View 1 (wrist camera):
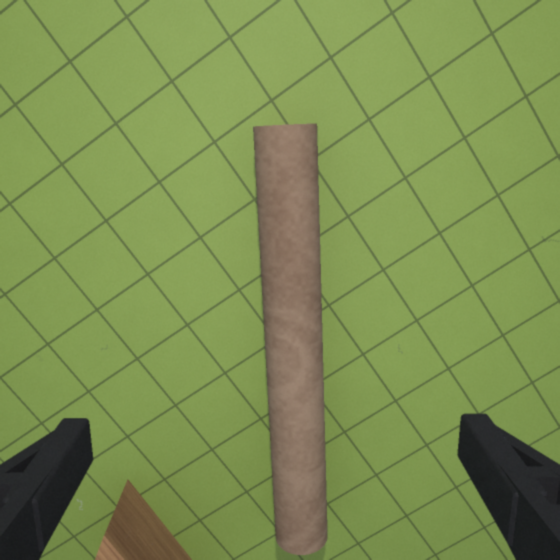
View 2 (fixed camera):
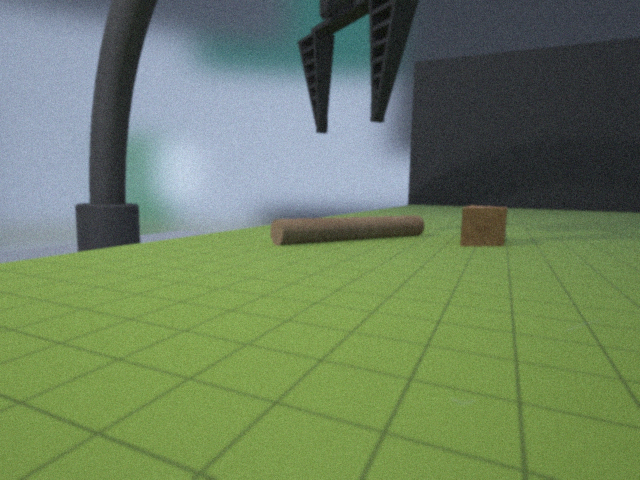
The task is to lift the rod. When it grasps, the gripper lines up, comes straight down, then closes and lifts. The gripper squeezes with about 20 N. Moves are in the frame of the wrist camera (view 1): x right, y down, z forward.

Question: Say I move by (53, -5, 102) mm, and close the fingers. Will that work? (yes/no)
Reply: no

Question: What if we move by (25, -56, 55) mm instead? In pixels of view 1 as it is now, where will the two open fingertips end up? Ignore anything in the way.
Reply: (224, 221) and (479, 219)

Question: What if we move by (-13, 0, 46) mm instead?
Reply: (102, 396) and (369, 393)

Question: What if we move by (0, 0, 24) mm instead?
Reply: (122, 413) and (429, 409)

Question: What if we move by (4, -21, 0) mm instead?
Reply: (110, 346) and (476, 343)
